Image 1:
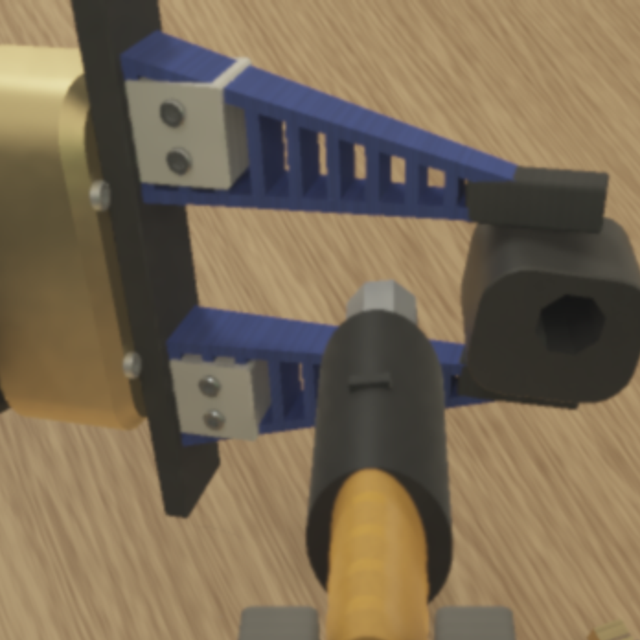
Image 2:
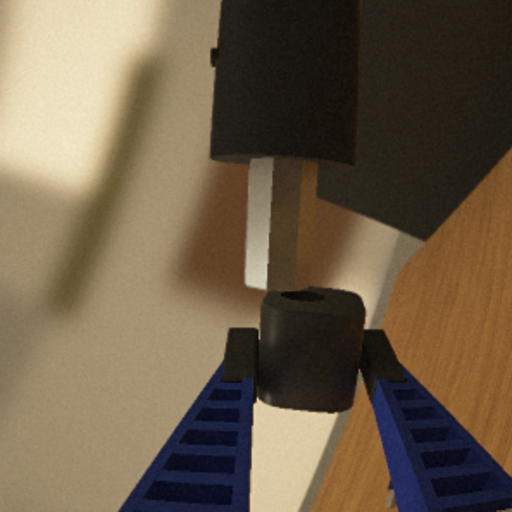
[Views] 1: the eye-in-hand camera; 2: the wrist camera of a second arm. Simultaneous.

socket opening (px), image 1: [570, 325]
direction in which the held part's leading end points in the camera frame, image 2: [-0.05, 0.96, 0.28]
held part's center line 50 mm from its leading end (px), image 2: [291, 6]
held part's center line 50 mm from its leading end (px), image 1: [380, 520]
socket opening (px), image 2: [303, 295]
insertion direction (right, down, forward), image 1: [0.01, -0.67, 0.75]
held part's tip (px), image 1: [382, 310]
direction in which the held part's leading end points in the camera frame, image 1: [0.01, -0.67, 0.75]
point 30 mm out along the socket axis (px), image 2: [311, 176]
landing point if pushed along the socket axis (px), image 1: [383, 283]
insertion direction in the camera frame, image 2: [-0.05, 0.96, 0.28]
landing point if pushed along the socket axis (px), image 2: [273, 332]

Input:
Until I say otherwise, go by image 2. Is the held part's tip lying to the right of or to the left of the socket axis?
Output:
left

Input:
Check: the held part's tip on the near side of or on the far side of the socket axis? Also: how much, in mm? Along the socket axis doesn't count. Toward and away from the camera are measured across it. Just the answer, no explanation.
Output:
near side, 31.8 mm

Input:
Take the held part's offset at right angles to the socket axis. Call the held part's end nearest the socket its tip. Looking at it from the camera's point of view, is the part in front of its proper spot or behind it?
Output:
front
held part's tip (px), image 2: [276, 284]
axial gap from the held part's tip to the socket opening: 8.6 mm

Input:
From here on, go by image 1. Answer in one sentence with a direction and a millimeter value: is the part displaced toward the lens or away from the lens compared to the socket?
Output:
It is displaced 12.8 mm toward the lens.
